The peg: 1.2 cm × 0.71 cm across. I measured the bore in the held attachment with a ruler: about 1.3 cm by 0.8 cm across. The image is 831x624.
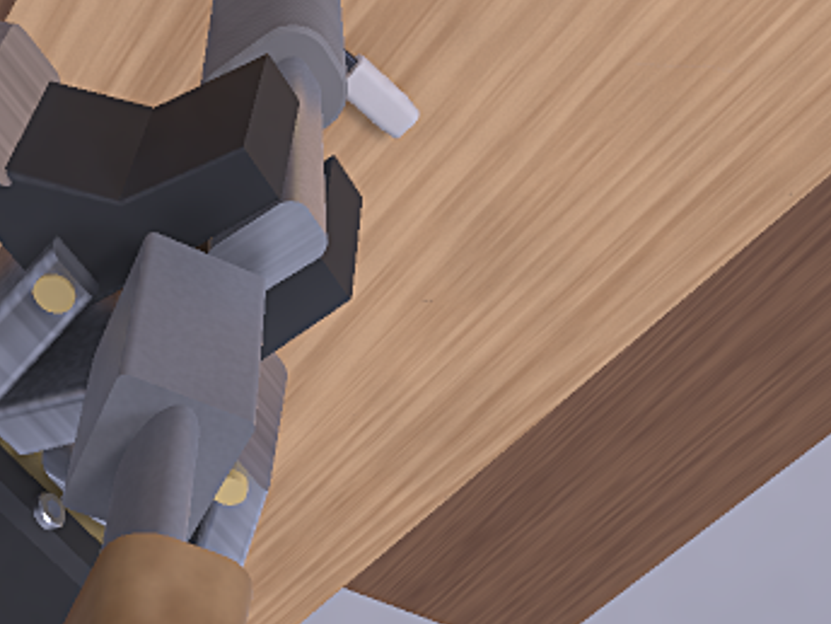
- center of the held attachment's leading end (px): [177, 321]
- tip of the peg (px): [266, 252]
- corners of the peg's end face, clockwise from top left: [198, 256], [297, 192], [335, 248], [238, 306]
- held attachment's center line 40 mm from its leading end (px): [132, 607]
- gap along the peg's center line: 1.6 mm
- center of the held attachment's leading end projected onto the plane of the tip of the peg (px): [178, 312]

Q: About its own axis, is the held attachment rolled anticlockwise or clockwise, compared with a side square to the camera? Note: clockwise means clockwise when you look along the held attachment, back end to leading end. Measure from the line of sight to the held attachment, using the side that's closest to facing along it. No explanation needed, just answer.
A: clockwise

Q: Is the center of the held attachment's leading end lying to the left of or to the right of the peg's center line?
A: left

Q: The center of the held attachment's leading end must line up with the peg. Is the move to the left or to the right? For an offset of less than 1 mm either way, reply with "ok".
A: right

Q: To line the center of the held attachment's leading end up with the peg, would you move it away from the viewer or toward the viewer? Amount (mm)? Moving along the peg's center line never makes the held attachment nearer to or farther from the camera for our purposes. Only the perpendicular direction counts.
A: toward, 8.0 mm

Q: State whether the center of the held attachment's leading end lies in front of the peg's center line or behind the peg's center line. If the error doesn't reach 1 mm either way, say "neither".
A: behind

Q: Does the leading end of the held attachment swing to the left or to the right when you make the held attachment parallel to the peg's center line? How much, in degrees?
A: left, 1 degree

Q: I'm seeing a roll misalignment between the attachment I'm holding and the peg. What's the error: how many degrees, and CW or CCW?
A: 31° CCW

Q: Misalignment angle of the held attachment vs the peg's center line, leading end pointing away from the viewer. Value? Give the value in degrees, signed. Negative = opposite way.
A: -5

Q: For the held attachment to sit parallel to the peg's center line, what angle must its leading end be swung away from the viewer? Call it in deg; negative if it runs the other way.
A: 5
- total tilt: 5 degrees
